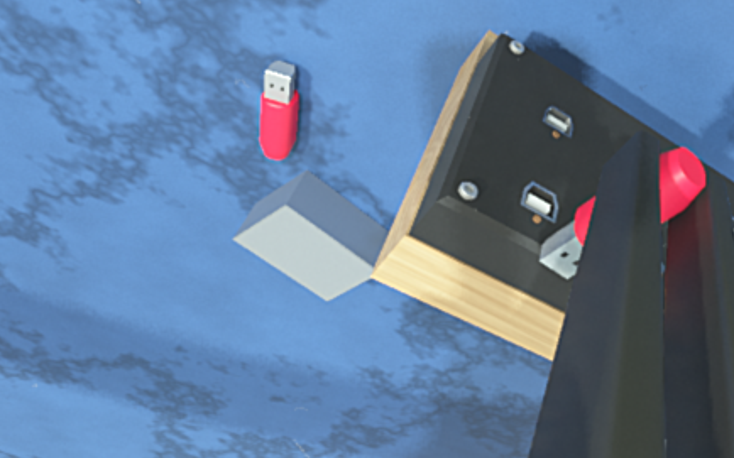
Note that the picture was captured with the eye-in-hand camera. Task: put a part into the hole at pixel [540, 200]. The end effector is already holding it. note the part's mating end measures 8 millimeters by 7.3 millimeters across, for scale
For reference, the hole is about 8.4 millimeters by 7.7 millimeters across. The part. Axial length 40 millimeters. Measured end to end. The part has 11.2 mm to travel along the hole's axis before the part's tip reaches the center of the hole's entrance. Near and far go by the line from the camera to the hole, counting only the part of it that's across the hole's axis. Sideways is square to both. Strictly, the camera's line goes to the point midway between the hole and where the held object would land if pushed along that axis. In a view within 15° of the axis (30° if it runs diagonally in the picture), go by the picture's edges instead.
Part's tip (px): (554, 257)
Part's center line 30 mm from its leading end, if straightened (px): (637, 180)
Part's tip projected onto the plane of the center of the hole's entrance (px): (527, 282)
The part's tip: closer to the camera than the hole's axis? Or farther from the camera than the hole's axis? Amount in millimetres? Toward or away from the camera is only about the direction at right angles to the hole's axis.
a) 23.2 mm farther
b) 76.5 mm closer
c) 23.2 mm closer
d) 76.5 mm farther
c
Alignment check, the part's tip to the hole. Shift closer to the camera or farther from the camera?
Farther
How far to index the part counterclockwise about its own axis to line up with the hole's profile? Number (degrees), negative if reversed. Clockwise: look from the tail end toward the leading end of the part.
-1
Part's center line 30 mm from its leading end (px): (654, 191)
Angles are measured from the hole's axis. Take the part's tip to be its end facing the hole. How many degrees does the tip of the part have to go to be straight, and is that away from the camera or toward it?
4°, away from the camera
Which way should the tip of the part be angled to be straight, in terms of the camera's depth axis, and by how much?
Away from the camera, 4°
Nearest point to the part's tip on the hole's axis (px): (565, 175)
